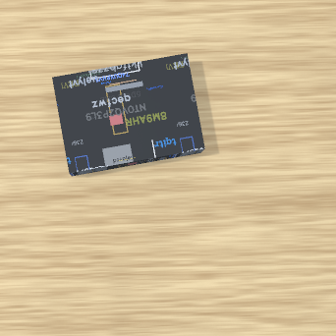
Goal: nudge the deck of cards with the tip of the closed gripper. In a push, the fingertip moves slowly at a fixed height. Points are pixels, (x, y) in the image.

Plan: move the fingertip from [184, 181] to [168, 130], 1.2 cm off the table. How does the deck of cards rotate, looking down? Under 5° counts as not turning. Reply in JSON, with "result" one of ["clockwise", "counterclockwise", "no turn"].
{"result": "counterclockwise"}
